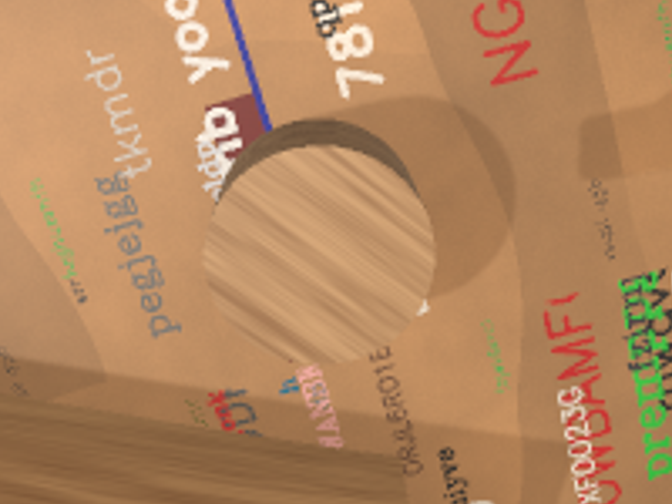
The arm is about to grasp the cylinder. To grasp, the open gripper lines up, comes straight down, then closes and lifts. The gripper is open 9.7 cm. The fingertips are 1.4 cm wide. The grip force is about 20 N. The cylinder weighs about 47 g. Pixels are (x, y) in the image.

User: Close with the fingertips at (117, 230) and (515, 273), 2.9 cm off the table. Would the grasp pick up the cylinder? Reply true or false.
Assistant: true
